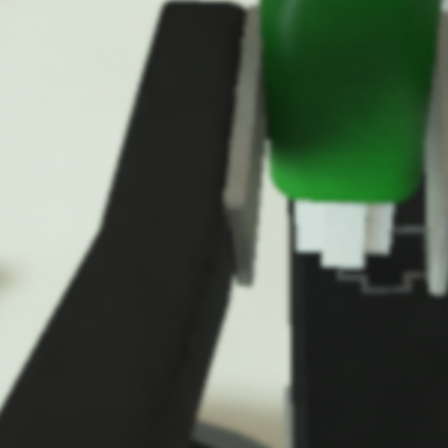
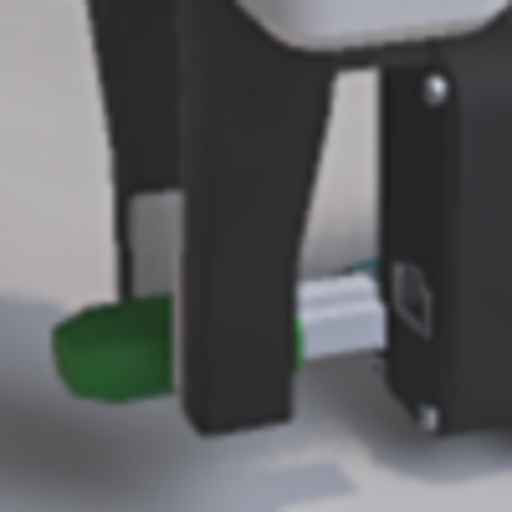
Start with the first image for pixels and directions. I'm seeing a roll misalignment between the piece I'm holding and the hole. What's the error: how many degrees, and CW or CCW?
4° CW

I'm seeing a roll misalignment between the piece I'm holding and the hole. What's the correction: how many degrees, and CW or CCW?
4° CCW

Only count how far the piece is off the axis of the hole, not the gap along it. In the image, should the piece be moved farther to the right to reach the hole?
Yes

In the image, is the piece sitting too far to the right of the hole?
No

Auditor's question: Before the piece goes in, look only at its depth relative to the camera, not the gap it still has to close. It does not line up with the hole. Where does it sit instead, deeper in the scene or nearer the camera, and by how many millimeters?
Nearer the camera, 3.2 mm

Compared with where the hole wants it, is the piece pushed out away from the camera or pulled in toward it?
Pulled in

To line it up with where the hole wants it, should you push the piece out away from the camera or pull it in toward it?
Push out
